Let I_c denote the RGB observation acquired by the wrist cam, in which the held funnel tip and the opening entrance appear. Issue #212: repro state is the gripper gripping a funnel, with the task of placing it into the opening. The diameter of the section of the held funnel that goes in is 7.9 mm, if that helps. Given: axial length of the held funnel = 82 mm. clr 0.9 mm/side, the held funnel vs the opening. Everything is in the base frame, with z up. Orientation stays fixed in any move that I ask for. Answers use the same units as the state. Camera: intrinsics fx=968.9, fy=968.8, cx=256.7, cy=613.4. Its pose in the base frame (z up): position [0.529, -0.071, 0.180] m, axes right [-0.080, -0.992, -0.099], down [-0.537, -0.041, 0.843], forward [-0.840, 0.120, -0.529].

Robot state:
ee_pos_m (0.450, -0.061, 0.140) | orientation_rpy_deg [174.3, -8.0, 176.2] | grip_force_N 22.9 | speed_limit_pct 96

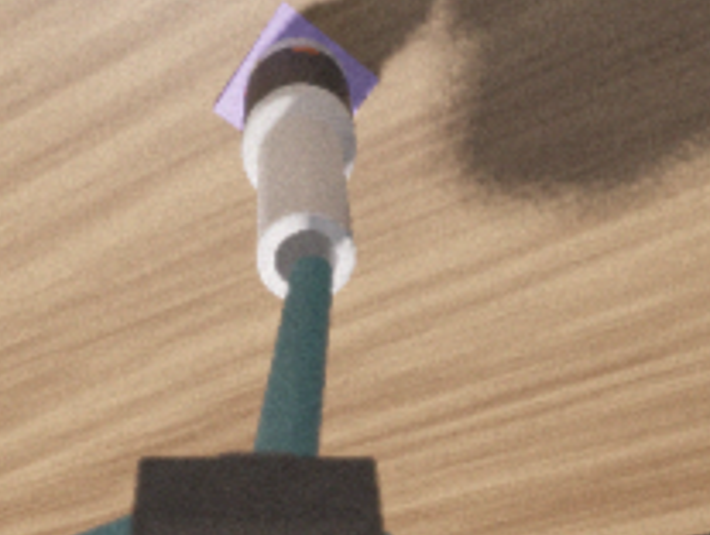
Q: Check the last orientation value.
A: [174.3, -8.0, 176.2]
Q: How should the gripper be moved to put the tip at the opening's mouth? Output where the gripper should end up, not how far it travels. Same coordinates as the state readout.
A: (0.447, -0.060, 0.132)
